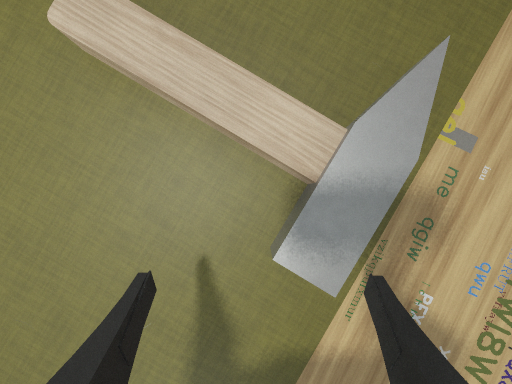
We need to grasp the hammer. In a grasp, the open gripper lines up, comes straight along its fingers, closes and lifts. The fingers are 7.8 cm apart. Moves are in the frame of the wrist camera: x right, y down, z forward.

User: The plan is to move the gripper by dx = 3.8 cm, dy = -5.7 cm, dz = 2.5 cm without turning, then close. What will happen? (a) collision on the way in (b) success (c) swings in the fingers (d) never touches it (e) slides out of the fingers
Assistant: a

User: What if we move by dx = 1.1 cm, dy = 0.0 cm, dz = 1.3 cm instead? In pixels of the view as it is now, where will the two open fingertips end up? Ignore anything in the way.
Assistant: (191, 270) and (380, 273)

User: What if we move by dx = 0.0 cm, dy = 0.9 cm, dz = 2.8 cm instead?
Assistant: (175, 282) and (343, 284)

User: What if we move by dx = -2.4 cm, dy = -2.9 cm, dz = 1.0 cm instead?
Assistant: (103, 200) and (298, 202)
